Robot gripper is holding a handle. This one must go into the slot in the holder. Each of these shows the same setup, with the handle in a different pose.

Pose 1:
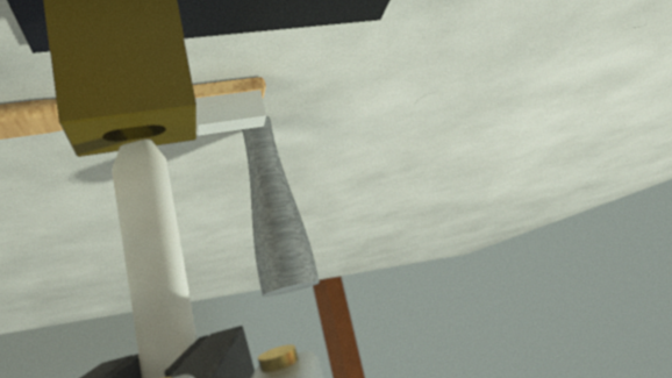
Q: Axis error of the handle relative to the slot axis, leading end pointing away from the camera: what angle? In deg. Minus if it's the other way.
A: 0
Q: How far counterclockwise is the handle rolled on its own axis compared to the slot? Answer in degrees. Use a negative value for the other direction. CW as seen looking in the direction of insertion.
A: 20
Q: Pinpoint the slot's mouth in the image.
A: (134, 133)
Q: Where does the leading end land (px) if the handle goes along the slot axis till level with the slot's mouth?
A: (134, 134)
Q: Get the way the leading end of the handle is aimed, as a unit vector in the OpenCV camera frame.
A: [-0.25, -0.93, 0.27]

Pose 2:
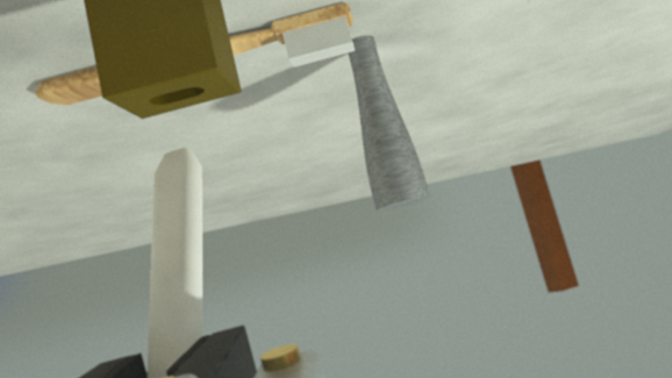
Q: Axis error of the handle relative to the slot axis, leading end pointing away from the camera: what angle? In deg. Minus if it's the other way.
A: 15
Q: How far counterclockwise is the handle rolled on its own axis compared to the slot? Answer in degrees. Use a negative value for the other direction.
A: 14
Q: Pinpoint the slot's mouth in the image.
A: (177, 96)
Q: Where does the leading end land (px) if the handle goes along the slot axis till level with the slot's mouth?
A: (166, 98)
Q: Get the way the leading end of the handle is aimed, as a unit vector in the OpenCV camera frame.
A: [-0.13, -0.88, 0.46]
